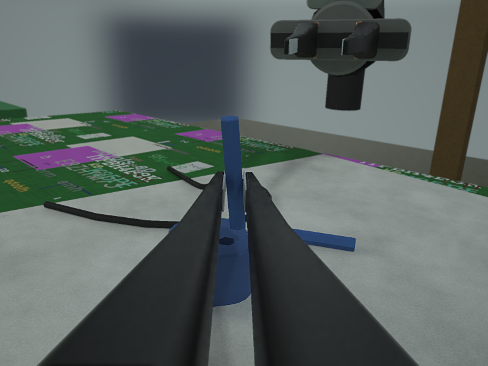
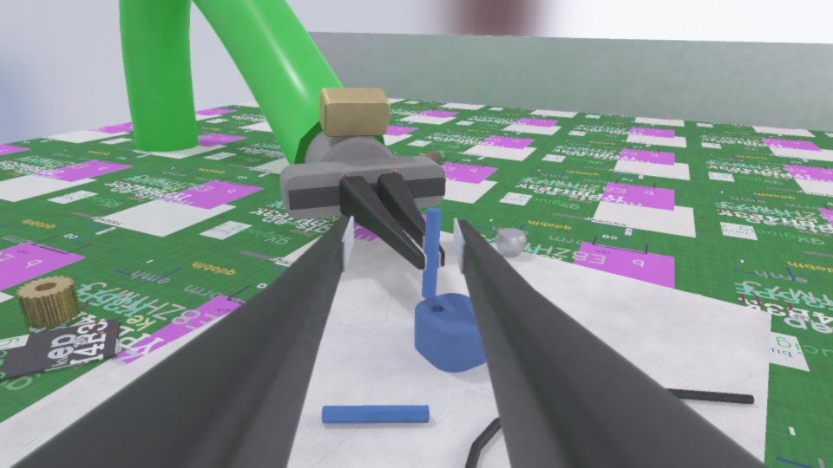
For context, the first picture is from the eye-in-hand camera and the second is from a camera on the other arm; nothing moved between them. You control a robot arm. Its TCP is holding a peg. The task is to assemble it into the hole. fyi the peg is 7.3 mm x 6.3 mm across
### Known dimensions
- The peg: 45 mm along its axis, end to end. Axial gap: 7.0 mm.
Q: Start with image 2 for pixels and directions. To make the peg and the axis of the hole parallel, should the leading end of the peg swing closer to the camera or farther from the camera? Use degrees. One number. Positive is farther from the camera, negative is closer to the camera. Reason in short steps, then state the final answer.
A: If it were straight, the peg would be seen about 61° from end-on
It's seen about 70° from end-on
Its top leans 70 - 61 = 9° farther from the camera, so its leading end points closer to the camera
=> 9
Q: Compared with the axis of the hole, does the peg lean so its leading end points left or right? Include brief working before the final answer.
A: Leading end at [428, 297]
30 mm back along its center line: [432, 239]
If it were straight, that would be at [429, 242]
The difference has a component of 2.1 px right
At about 2.06 px/mm, that's 2.1 / 2.06 = 1.0 mm
Its top leans asin(1.0 / 30) = 2° that way, so its leading end points left
=> Left
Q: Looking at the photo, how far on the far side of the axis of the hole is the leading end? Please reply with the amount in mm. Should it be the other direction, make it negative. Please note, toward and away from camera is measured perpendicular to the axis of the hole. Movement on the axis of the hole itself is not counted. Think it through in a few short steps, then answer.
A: Image 2: leading end at [428, 297], hole at [437, 308]
Image 1: leading end at [237, 226], hole at [226, 241]
Let g be the gap along the axis, d the offset away from image 2's camera, and s the offset to the right in image 2
s ≈ -4.5 mm
In image 2 it looks 5.6 mm out along the axis: 0.87 g + 0.5 d = 5.6
In image 1 it looks 5.9 mm out along the axis: 0.9 g - 0.41 d + 0.18 s = 5.9
Solving: g = 7.0 mm, d = -1.0 mm
=> -1.0
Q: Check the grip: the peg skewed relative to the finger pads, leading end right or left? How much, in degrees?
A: Left, 5°
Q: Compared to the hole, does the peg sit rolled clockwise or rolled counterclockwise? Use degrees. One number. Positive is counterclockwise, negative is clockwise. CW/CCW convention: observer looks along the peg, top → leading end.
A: -13
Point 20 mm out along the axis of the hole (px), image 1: [227, 195]
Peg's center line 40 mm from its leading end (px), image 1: [230, 131]
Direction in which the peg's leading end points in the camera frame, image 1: [0.06, 0.91, 0.42]
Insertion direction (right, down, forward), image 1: [-0.03, 0.95, 0.30]
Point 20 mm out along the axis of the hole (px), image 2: [438, 273]
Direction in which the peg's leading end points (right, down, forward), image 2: [-0.05, 0.97, 0.23]
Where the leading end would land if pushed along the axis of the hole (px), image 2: [428, 309]
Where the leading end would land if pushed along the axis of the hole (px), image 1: [237, 242]
